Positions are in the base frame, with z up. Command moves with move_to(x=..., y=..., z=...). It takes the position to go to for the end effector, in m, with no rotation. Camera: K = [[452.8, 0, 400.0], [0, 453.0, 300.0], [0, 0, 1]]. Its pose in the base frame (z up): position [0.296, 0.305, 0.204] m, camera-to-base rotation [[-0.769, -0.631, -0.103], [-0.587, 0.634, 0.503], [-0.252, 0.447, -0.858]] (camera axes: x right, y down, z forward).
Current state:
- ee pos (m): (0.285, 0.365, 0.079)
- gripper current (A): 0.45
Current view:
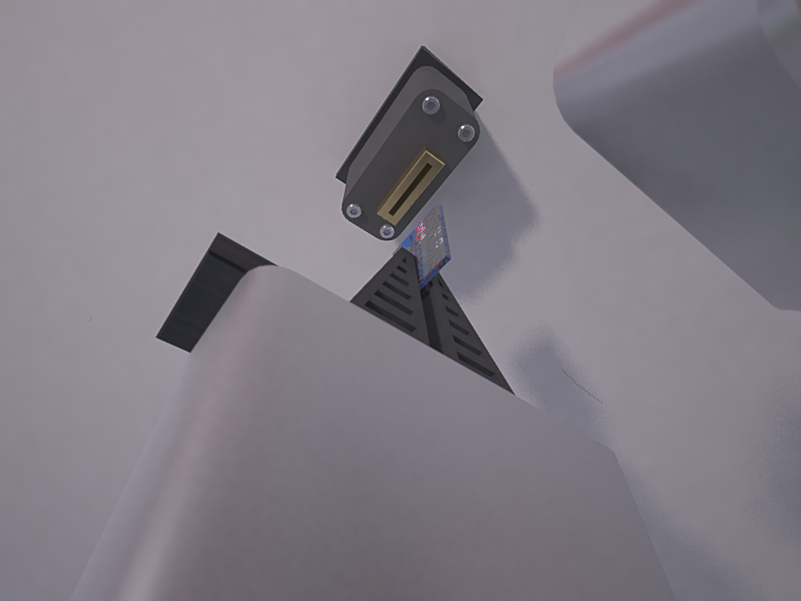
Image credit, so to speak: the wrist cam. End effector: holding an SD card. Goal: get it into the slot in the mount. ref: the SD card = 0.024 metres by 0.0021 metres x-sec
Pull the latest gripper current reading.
0.45 A

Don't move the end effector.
move_to(x=0.285, y=0.365, z=0.079)
